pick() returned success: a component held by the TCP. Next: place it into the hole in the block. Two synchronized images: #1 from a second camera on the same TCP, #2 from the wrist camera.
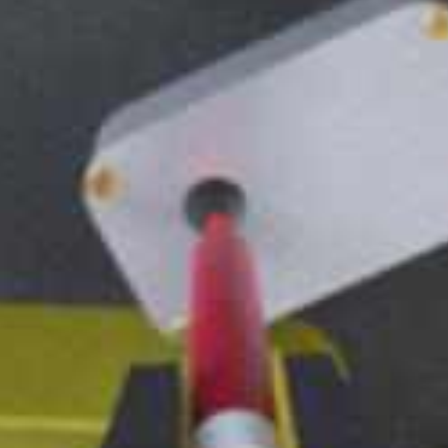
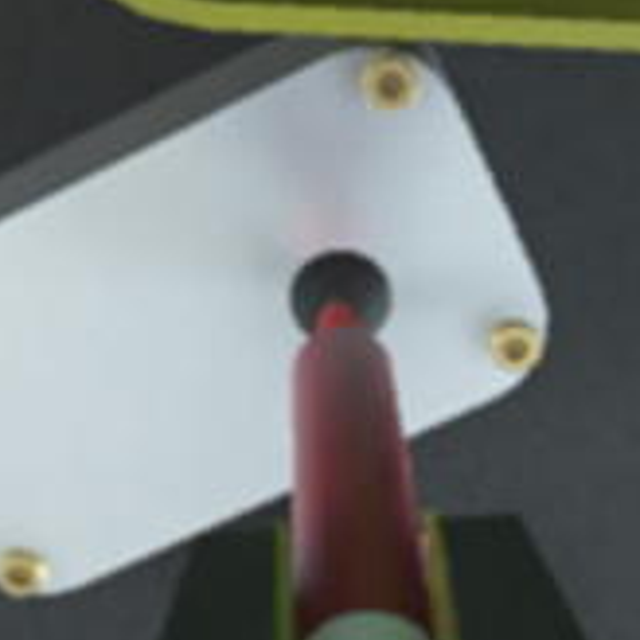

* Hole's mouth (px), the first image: (215, 207)
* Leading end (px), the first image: (218, 213)
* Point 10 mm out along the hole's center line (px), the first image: (216, 226)
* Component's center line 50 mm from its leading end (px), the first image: (227, 329)
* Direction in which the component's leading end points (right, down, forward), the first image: [-0.02, -0.44, 0.90]
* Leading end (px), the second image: (336, 298)
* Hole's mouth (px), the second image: (340, 299)
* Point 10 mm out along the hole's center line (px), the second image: (343, 328)
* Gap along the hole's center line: 1.4 mm
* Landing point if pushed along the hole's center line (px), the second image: (335, 294)
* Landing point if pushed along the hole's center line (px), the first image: (218, 210)

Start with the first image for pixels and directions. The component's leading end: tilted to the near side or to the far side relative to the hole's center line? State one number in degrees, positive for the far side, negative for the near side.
0

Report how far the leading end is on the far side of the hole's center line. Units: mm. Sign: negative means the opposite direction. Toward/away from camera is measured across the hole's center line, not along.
+0.6
